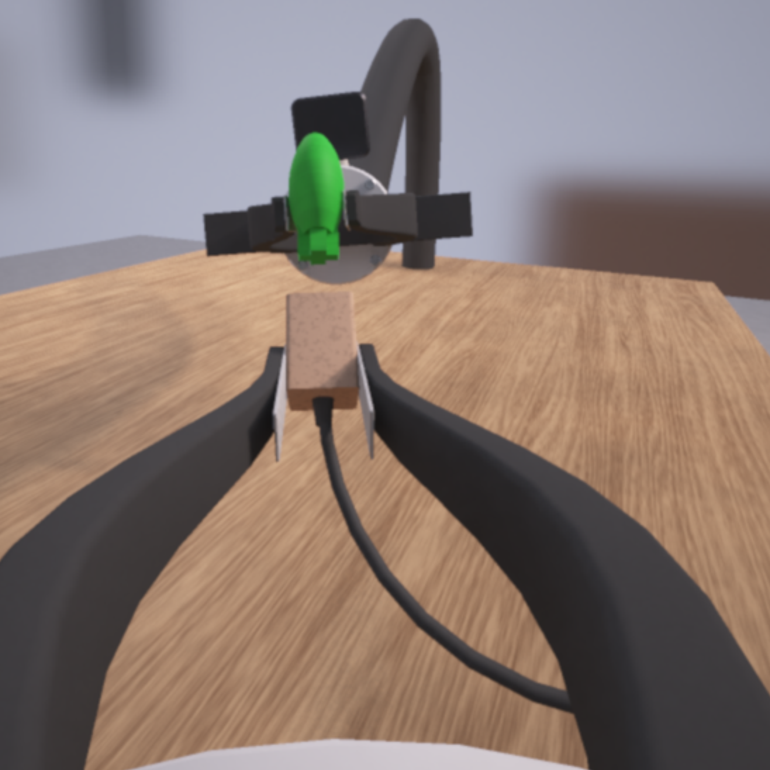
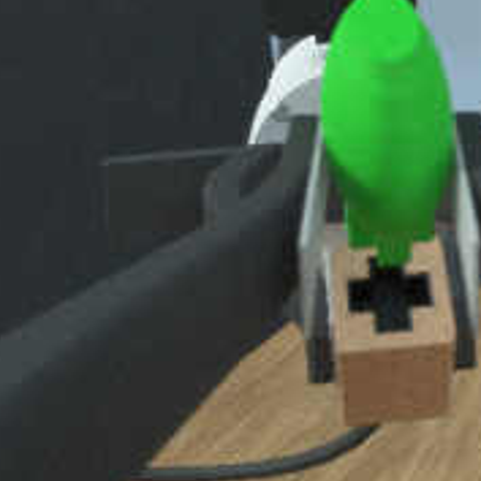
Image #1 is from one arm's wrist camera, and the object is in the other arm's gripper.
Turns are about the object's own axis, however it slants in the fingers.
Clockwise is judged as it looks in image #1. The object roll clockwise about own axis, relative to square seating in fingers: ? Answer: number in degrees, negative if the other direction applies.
7
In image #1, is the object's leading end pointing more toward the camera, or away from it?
toward
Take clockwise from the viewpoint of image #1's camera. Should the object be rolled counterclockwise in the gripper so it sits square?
yes
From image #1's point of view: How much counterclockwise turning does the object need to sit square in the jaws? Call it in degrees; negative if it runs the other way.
7
